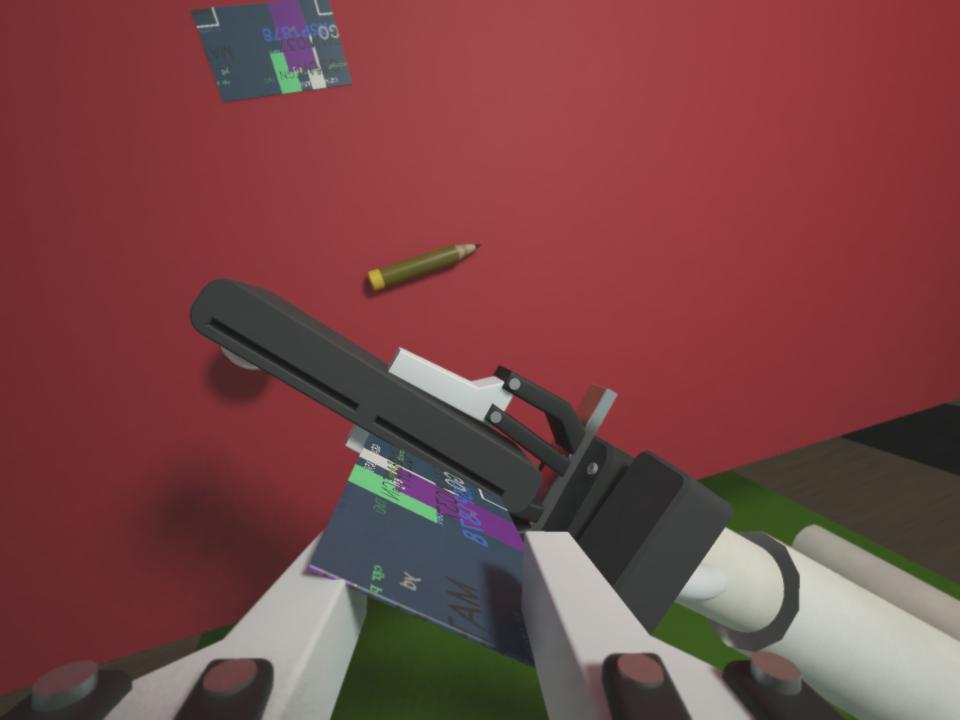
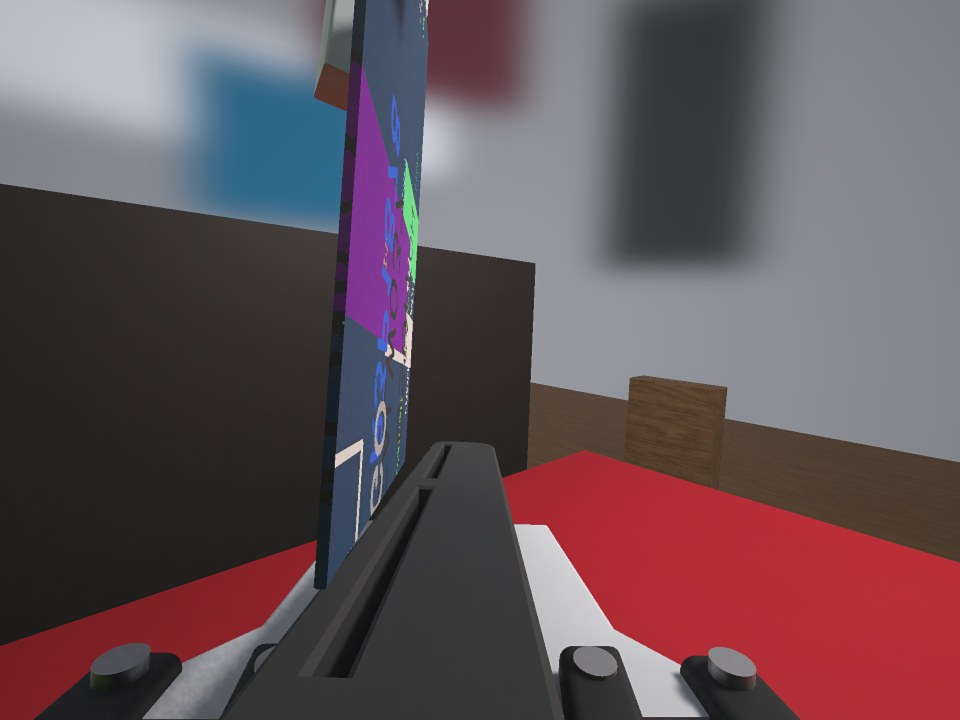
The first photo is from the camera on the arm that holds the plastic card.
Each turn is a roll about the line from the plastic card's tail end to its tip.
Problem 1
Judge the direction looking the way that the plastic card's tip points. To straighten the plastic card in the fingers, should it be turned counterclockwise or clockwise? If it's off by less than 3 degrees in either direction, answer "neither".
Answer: counterclockwise

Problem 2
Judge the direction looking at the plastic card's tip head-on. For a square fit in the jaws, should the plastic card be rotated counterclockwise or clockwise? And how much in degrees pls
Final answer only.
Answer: clockwise, 27 degrees
